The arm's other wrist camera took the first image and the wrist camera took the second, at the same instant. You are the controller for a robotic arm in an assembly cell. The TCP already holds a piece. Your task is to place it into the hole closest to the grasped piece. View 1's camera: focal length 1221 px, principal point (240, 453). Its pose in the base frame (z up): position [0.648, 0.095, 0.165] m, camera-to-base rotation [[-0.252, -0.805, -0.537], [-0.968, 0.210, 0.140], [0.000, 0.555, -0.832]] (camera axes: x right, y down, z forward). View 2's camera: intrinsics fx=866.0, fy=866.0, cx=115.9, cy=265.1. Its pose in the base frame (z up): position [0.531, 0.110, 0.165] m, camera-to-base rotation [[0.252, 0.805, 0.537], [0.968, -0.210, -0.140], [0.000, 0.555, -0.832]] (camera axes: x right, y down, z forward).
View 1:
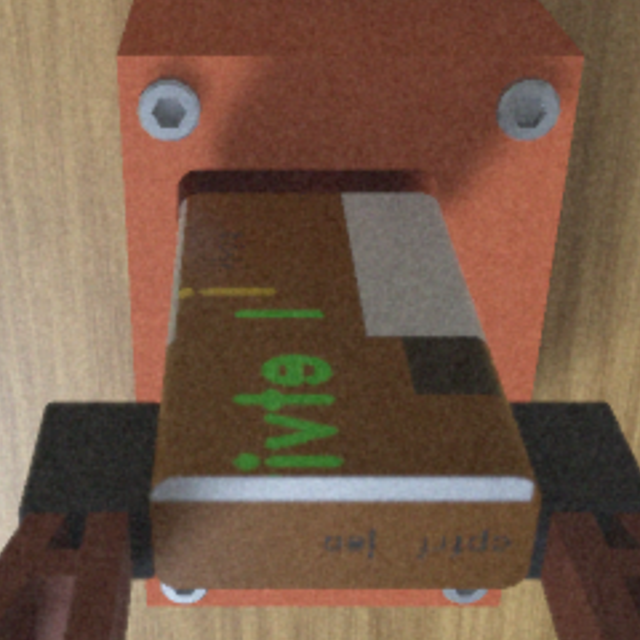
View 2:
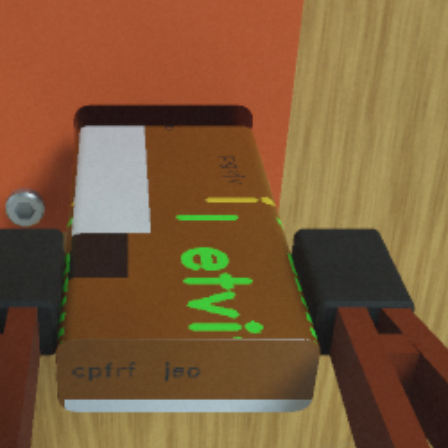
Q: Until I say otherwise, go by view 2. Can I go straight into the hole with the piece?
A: Yes. It's lined up and straight, so slide it straight in.
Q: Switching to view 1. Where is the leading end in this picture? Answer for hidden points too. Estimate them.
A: (309, 238)
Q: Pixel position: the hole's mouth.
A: (306, 217)
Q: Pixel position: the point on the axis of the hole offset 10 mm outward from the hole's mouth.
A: (310, 254)
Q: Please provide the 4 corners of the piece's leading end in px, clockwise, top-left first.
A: (179, 193), (441, 193), (432, 281), (182, 281)
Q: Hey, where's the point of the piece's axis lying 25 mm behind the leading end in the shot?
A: (321, 348)
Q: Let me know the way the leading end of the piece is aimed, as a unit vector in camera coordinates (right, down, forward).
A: [0.00, -0.56, 0.83]
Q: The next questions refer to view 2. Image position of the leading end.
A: (164, 156)
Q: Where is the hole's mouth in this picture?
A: (162, 137)
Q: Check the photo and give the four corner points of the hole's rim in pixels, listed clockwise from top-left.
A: (73, 105), (254, 105), (248, 168), (75, 168)
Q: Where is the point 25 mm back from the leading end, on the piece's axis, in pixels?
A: (172, 238)
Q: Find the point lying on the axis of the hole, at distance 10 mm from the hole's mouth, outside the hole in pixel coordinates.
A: (165, 165)
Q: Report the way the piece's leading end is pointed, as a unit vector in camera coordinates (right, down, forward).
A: [0.00, -0.55, 0.83]
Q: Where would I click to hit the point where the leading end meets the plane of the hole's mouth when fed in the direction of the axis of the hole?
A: (162, 138)
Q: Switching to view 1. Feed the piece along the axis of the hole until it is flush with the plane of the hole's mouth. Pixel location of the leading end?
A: (306, 215)
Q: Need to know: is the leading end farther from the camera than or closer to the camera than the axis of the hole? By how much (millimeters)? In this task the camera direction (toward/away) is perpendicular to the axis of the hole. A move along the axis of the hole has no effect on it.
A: 0.2 mm closer
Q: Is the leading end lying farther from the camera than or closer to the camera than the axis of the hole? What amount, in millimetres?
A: 0.2 mm closer
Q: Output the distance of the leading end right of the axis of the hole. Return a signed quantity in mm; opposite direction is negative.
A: 0.1
